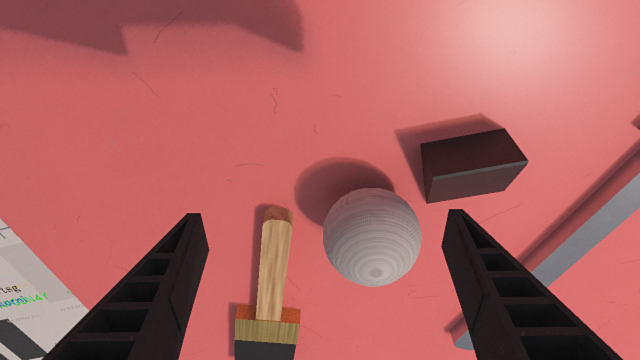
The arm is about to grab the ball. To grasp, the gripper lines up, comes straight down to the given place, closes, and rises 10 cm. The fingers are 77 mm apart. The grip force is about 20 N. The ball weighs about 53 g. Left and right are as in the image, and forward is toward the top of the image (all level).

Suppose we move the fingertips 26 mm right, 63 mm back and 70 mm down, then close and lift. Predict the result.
It's held firmly, and lifts cleanly.

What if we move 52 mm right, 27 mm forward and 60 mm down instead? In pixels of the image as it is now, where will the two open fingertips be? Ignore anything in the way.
(358, 79) and (551, 76)

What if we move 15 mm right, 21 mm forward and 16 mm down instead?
(251, 150) and (489, 146)

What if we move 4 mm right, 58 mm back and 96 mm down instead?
(263, 192) and (395, 190)

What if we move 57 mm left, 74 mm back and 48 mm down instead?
(138, 274) and (287, 272)

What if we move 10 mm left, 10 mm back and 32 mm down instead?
(200, 196) and (394, 193)

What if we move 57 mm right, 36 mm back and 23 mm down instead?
(367, 259) and (553, 256)

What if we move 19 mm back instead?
(213, 271) and (435, 268)
